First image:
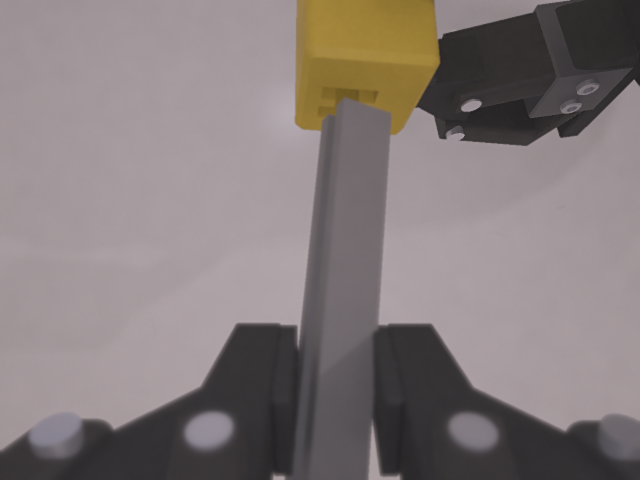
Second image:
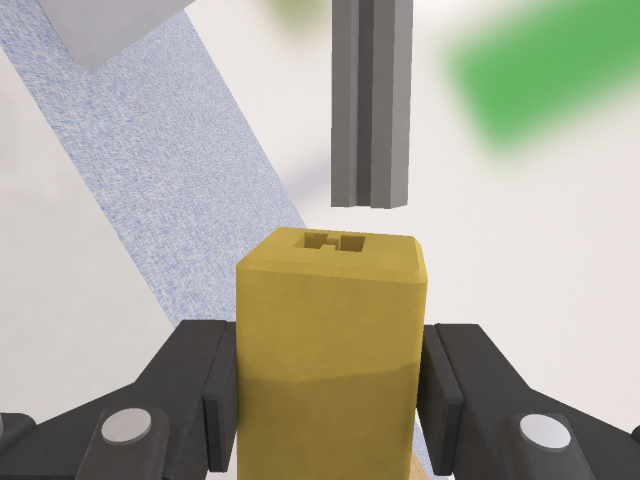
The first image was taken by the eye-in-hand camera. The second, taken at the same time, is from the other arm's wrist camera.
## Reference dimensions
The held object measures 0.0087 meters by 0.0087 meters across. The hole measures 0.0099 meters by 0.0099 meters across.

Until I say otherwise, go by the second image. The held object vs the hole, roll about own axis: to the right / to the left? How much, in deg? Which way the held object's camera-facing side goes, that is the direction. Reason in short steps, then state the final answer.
Across its tip, its midline runs from (342, 204) to (399, 206)
Matched to the hole, that would run from (340, 205) to (400, 206)
So it's rolled about 17° to the left
Answer: 17° left
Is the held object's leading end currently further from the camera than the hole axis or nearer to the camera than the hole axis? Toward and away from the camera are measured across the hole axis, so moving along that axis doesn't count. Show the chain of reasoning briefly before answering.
The second image: tip at (370, 205), hole at (330, 241)
The first image: tip at (355, 117), hole at (346, 104)
Let g be the gap along the axis, d the offset away from the second image's camera, and s the offset to the right in the second image
s ≈ 5.5 mm
In the second image it looks 5.4 mm out along the axis: 0.97 g + 0.24 d - 0.01 s = 5.4
In the first image it looks 1.6 mm across the axis (right is positive): -0.99 d + 0.11 s = 1.6
Solving: g = 5.9 mm, d = -1.0 mm
Answer: nearer
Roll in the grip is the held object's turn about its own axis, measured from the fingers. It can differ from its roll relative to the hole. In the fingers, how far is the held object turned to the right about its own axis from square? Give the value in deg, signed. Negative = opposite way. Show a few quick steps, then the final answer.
Across its tip, its midline runs from (342, 204) to (399, 206)
Square in the fingers, that would run from (340, 205) to (400, 206)
So it's rolled about 24° to the left
Answer: -24
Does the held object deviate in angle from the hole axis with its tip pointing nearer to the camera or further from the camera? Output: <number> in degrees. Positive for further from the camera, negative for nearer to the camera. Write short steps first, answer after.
Tip at (370, 205)
20 mm back along its center line: (372, 62)
If it were straight, that would be at (379, 60)
The difference has a component of 1.8 px further from the camera
At about 0.95 px/mm, that's 1.8 / 0.95 = 1.9 mm
Its rear end leans asin(1.9 / 20) = 5° that way, so its tip points nearer to the camera
Answer: -5
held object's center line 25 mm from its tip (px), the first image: (343, 260)
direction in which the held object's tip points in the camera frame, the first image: [0.10, -0.96, 0.26]
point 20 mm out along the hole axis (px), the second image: (337, 104)
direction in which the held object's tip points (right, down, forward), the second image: [0.00, 0.99, 0.14]
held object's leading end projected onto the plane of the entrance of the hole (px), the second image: (367, 245)
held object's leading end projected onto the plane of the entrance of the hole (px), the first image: (355, 87)
